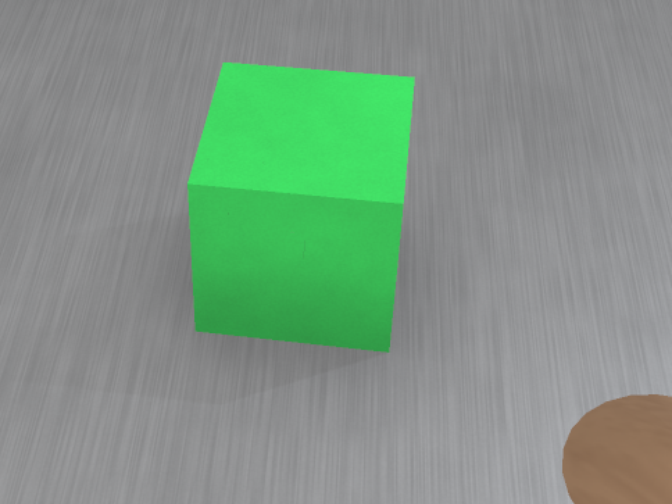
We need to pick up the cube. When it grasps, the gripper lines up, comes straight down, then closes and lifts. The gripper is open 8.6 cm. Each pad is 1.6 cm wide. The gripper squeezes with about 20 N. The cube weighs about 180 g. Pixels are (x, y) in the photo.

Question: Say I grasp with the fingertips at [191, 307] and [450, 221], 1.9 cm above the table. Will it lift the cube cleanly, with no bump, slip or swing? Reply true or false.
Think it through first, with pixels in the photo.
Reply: Way in: clear.
The fingers overlap it by 3.9 cm from their tips.
Width at the pads: 7.4 cm
Once gripped, the pads press on it about 10° from head-on.
Weight: about 180 g
Center of mass: [304, 204], 1.7 cm horizontally from the middle of where it's gripped
The pads can hold that.
Answer: true
